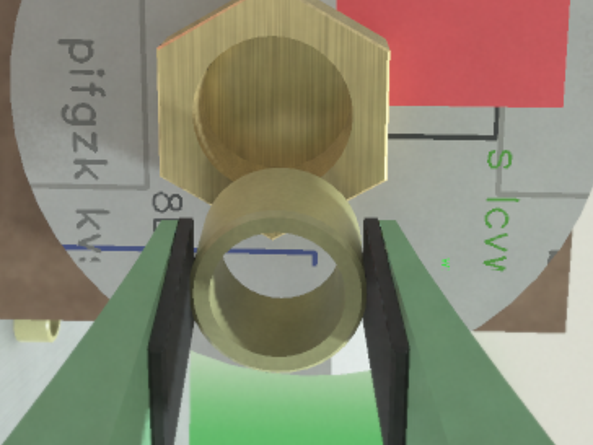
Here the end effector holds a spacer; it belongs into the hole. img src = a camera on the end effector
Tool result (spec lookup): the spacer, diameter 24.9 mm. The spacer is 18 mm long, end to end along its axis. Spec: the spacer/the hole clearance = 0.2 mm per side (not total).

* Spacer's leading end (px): [281, 242]
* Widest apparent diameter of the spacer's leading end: 159 px
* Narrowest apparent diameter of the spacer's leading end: 146 px
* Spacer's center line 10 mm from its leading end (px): [279, 271]
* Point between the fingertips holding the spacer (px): [278, 266]
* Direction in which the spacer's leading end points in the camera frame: [0.03, -0.25, 0.97]
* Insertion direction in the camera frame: [0.05, -0.20, 0.98]
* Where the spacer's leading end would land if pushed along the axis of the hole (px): [282, 232]
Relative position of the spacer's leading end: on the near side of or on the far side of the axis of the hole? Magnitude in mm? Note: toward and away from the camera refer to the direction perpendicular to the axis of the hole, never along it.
18.8 mm to the far side
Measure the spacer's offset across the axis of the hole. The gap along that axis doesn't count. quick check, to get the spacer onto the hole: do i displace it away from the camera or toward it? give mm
toward the camera, 18.8 mm
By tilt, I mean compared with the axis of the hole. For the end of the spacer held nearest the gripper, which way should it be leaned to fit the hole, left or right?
left
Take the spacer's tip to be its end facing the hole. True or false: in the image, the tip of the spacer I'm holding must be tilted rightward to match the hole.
True
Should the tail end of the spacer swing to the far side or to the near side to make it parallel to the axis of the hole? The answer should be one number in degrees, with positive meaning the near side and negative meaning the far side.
3
